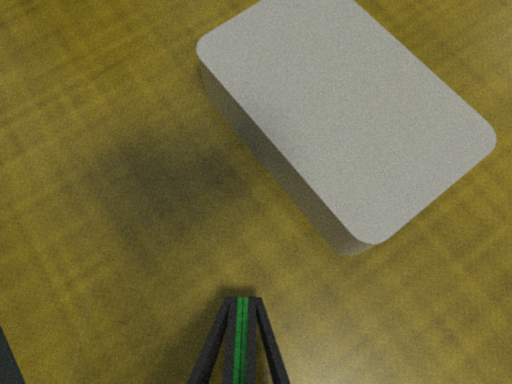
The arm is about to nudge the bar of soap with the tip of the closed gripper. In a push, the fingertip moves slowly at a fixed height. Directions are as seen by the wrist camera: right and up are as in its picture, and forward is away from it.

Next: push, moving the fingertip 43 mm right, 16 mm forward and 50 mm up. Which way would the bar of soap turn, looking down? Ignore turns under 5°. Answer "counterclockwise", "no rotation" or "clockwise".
counterclockwise
